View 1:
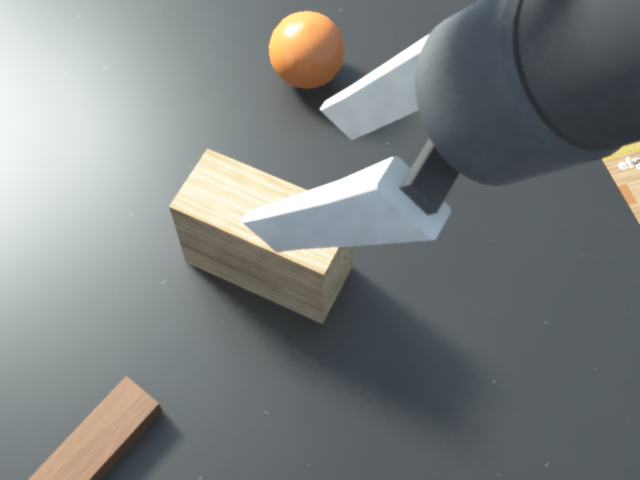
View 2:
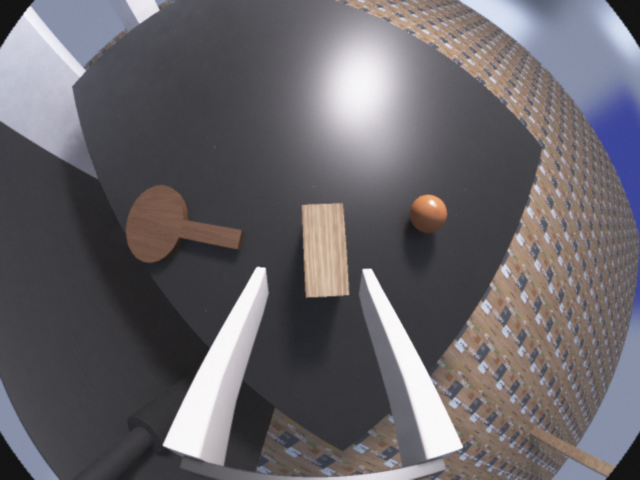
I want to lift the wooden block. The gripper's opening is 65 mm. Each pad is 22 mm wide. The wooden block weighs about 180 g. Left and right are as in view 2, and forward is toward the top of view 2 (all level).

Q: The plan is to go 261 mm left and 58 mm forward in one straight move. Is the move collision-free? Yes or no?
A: Yes
